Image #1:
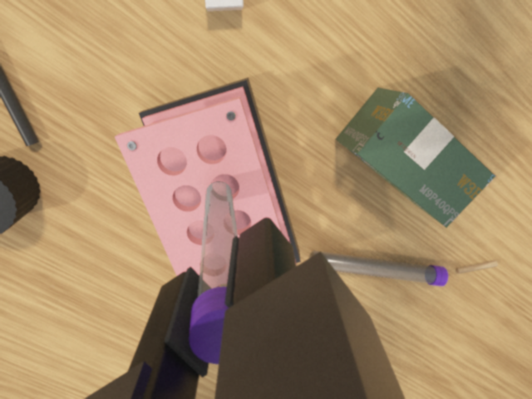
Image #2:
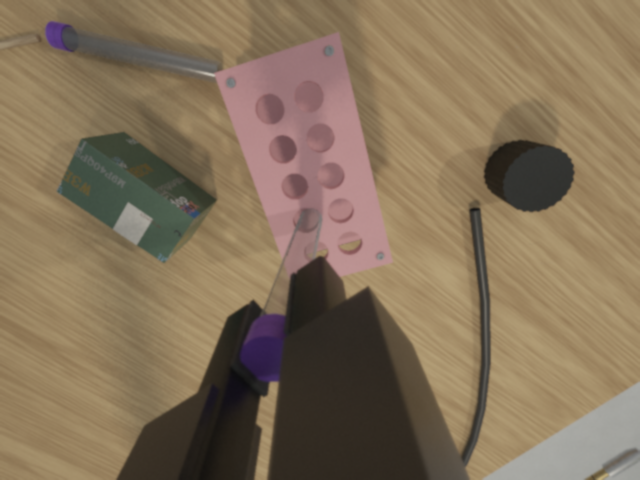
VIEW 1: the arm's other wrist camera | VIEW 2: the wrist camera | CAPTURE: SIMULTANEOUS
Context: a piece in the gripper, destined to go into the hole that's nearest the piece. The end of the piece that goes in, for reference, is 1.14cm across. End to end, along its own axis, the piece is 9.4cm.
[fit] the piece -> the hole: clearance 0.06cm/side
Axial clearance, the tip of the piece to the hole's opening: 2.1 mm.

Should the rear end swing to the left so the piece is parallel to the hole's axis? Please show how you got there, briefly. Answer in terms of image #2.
Tip at (311, 218)
50 mm back along its center line: (296, 268)
If it were straight, that would be at (310, 262)
The difference has a component of 13.7 px to the left
At about 2.88 px/mm, that's 13.7 / 2.88 = 4.8 mm
Its rear end leans asin(4.8 / 50) = 6° that way, so its tip points to the right
=> no

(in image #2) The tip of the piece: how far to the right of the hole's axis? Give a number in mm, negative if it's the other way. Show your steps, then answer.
Tip at (311, 218), hole at (305, 220)
Gap along the axis ≈ 2.1 mm
Pushed straight in, it lands at (311, 217)
Its miss has a component of 5.1 px to the right
Scale that way ≈ 2.04 px/mm
Offset = 5.1 / 2.04 = 2.5 mm
=> 2.5

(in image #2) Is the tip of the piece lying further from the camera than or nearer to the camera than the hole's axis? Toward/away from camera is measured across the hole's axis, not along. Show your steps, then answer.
Image #2: tip at (311, 218), hole at (305, 220)
Image #1: tip at (218, 193), hole at (225, 187)
Let g be the gap along the axis, d the offset away from image #2's camera, and s the offset to the right in image #2
s ≈ 2.5 mm
In image #2 it looks -1.2 mm out along the axis: 0.31 g + 0.95 d - 0.02 s = -1.2
In image #1 it looks 2.9 mm out along the axis: 0.35 g - 0.92 d + 0.17 s = 2.9
Solving: g = 2.1 mm, d = -1.9 mm
=> nearer

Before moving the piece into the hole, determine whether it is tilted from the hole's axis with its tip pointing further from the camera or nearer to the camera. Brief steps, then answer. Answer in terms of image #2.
Tip at (311, 218)
50 mm back along its center line: (296, 268)
If it were straight, that would be at (310, 262)
The difference has a component of 6.2 px further from the camera
At about 2.6 px/mm, that's 6.2 / 2.6 = 2.4 mm
Its rear end leans asin(2.4 / 50) = 3° that way, so its tip points nearer to the camera
=> nearer
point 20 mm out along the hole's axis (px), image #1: (221, 205)
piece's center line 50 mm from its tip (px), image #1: (220, 243)
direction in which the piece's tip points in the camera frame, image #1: [-0.12, -0.33, 0.94]
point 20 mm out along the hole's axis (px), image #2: (305, 235)
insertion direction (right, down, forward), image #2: [-0.02, -0.36, 0.93]
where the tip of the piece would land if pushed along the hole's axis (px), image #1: (219, 191)
